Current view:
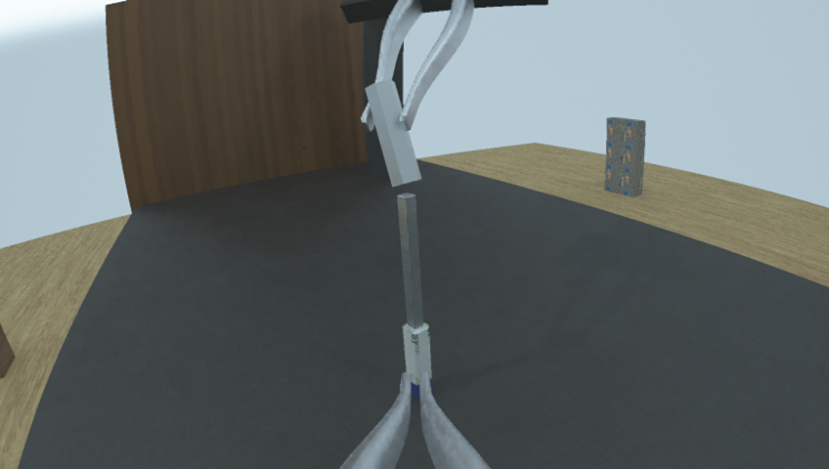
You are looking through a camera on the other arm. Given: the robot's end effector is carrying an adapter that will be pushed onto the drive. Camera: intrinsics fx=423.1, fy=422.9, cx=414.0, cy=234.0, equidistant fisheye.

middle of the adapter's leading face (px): (407, 183)
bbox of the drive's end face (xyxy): [398, 192, 414, 196]
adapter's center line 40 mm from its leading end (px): (383, 99)
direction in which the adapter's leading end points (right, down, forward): [0.27, 0.96, 0.12]
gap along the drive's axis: 6.5 mm
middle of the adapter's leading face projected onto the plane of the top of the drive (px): (408, 197)
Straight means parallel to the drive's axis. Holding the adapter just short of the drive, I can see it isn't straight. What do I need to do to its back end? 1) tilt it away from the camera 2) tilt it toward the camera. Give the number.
2
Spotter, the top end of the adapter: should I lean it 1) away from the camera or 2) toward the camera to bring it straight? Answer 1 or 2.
2
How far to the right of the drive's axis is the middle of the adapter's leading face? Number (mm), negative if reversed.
0.9
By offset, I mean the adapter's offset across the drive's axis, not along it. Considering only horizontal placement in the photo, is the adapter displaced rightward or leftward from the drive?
It's displaced rightward.
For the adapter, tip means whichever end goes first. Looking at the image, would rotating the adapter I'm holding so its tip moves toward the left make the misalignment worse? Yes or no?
No
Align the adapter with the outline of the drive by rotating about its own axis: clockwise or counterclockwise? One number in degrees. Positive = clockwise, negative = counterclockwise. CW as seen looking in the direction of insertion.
8
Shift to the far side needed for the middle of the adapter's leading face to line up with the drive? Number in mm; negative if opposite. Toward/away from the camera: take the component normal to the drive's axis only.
5.4
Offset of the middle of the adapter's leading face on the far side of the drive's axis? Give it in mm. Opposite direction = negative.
-5.4
